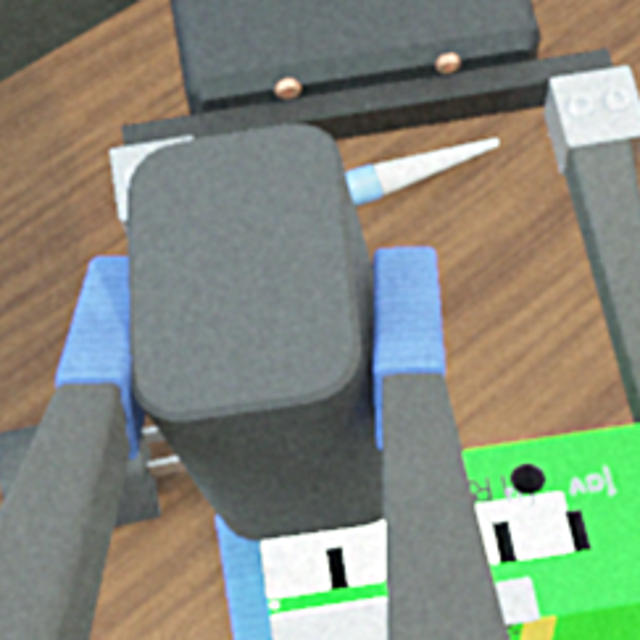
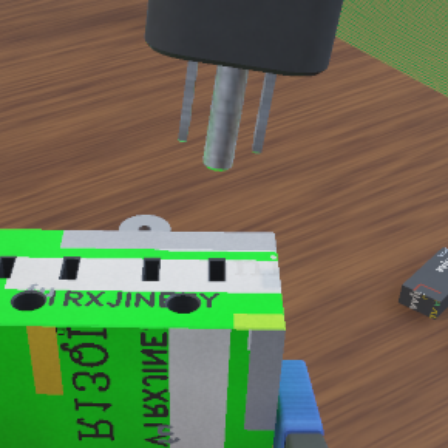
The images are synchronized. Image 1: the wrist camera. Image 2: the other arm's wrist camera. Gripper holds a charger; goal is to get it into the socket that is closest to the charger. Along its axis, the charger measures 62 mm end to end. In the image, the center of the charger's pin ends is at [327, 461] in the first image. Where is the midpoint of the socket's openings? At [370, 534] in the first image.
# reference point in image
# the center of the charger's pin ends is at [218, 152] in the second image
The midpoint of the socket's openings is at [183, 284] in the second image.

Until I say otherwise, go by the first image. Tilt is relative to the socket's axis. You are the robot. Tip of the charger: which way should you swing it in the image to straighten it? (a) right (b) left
b
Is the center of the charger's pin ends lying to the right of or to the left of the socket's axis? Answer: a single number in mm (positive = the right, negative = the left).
-5.7
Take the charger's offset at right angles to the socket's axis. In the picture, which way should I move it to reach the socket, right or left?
right
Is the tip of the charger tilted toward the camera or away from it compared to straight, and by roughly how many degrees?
Away from the camera, 5°
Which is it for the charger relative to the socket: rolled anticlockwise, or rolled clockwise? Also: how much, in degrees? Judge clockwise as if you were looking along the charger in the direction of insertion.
4° clockwise
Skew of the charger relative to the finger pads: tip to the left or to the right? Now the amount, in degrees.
6° right
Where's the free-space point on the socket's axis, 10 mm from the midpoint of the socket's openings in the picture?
[368, 508]
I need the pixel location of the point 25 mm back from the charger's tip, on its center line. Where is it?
[297, 394]
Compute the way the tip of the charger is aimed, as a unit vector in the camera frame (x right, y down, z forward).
[0.12, 0.44, 0.89]
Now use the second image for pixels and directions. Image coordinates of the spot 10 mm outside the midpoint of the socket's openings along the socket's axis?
[184, 238]
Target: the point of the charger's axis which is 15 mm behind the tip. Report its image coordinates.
[233, 59]
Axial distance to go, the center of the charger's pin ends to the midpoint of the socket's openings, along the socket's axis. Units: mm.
27.0 mm
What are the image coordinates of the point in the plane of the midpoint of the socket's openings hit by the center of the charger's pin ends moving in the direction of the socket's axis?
[213, 287]
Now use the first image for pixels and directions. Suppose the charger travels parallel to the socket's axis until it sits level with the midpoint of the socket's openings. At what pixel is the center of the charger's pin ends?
[336, 534]
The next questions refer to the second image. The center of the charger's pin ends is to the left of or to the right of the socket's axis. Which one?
Right
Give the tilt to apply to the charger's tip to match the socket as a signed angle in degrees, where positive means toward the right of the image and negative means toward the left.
+7°
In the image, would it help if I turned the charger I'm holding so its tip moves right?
Yes
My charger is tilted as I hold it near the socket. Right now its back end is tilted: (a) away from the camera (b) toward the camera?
a
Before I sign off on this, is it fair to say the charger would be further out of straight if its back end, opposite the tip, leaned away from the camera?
Yes
